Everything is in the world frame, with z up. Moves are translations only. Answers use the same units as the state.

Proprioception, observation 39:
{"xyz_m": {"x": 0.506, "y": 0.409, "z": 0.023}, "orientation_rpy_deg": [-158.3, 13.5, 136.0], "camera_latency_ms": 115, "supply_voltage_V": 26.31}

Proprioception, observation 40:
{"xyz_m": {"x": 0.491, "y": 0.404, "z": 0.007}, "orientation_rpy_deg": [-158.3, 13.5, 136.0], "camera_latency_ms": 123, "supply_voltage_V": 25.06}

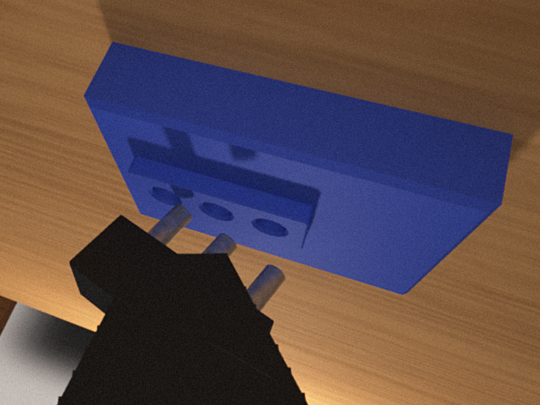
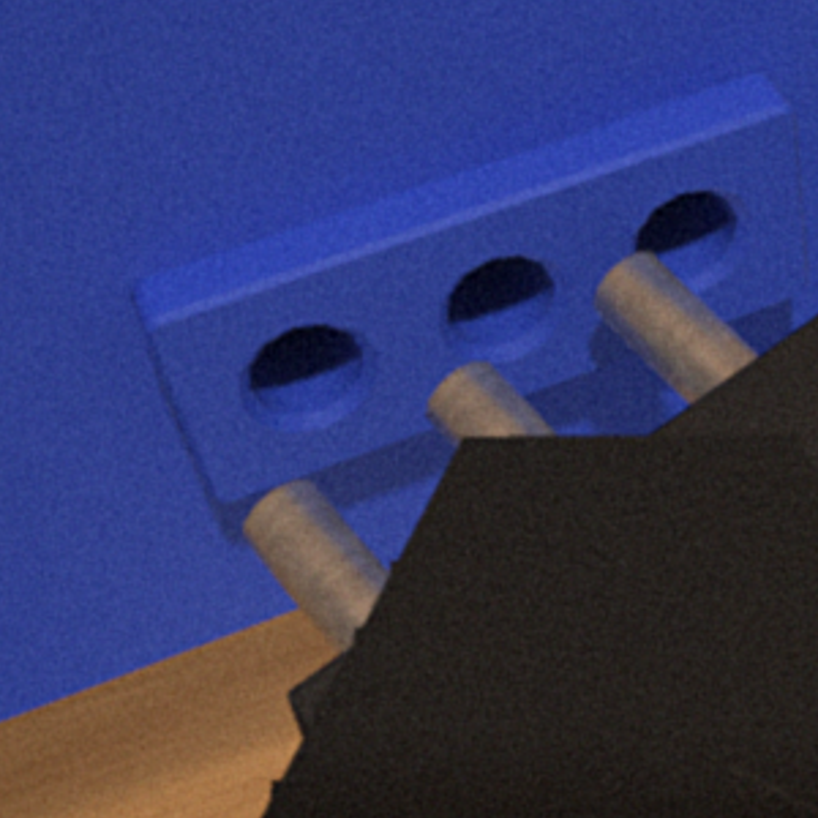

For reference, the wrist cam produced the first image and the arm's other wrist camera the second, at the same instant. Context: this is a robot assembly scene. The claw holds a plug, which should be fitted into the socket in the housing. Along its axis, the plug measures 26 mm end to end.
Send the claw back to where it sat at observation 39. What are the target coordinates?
{"x": 0.506, "y": 0.409, "z": 0.023}
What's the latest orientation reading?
[-158.3, 13.5, 136.0]
